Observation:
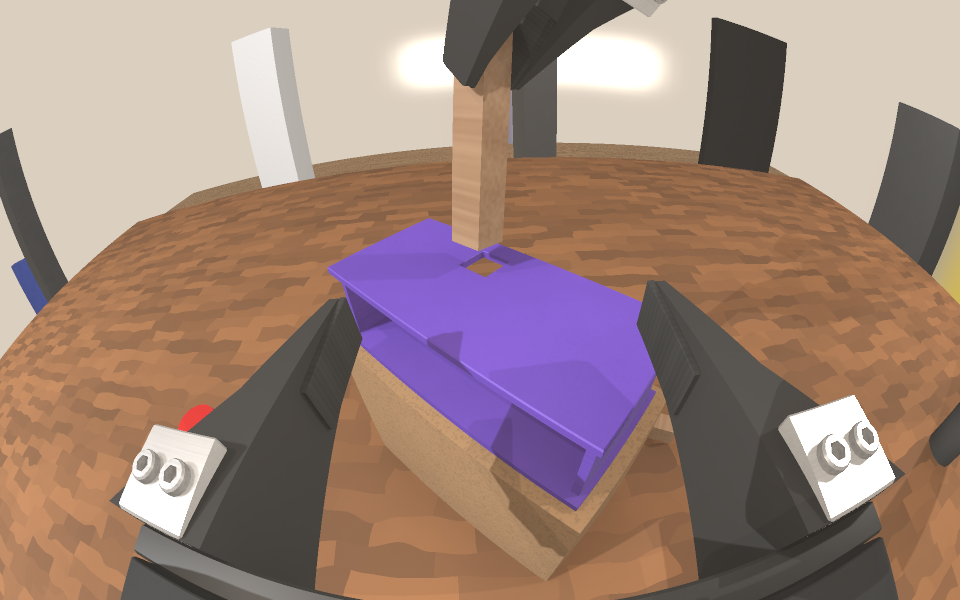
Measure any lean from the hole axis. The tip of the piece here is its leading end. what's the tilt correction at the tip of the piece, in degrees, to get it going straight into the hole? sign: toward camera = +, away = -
-6°
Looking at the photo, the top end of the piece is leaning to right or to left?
right
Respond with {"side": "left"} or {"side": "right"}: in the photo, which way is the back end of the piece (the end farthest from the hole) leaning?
{"side": "right"}
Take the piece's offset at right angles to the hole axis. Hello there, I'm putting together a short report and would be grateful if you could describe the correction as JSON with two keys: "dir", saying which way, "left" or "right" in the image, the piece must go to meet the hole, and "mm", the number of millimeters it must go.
{"dir": "right", "mm": 2.0}
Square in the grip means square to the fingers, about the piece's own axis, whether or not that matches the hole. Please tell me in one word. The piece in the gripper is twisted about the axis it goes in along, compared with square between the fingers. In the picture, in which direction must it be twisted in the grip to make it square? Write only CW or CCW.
CW
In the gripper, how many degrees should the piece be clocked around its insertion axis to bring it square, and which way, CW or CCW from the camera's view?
6° CW
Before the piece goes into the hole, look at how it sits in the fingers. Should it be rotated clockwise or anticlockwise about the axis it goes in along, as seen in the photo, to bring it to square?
It should be rotated clockwise.
